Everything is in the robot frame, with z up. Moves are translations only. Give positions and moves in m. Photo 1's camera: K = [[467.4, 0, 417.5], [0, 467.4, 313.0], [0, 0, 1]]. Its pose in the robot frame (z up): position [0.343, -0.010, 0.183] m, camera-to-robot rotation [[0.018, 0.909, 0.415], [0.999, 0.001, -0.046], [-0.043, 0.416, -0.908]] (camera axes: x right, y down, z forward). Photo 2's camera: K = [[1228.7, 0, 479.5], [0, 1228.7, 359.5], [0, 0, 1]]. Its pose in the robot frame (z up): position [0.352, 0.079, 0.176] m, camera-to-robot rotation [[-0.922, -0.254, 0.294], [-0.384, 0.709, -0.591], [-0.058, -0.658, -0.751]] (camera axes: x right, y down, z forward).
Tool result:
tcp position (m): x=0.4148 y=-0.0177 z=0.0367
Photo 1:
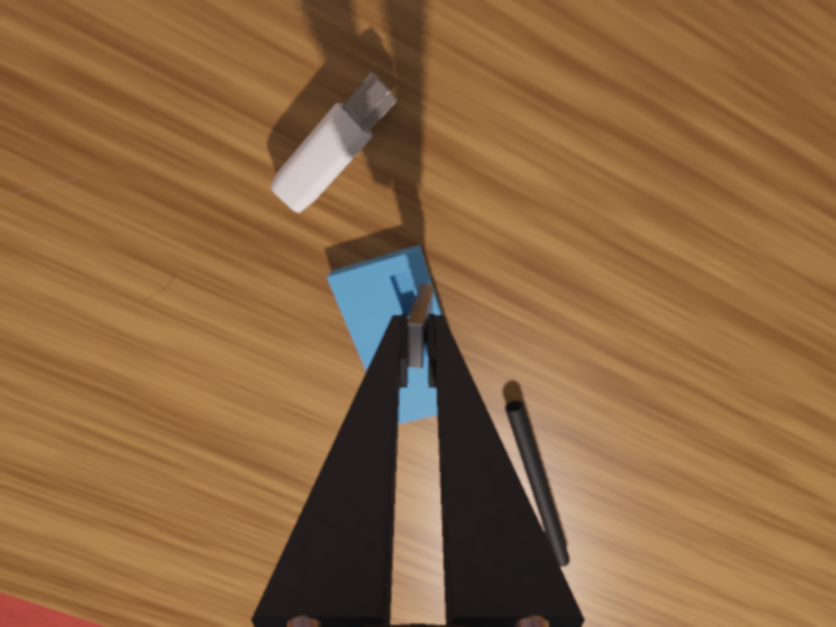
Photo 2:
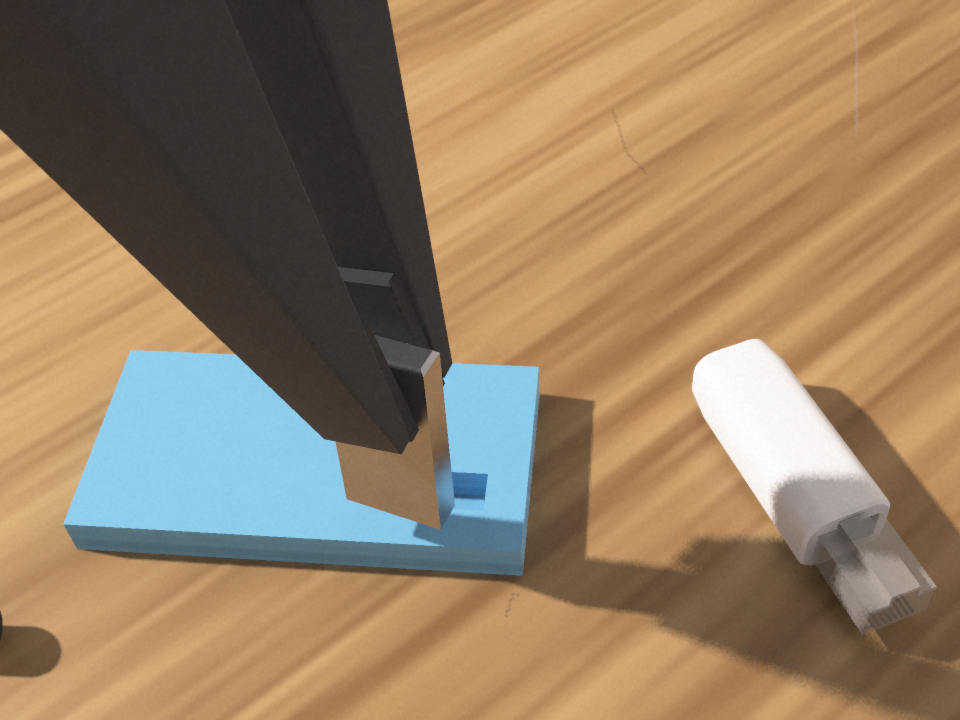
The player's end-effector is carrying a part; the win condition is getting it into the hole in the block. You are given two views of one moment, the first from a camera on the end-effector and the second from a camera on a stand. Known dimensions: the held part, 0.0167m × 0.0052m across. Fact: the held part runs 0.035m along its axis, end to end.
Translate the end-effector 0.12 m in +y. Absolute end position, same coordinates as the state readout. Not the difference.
x=0.4148 y=0.1023 z=0.0367
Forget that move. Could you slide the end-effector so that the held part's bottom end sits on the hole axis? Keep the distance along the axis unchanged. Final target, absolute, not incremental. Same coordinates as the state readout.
x=0.4143 y=-0.0265 z=0.0367
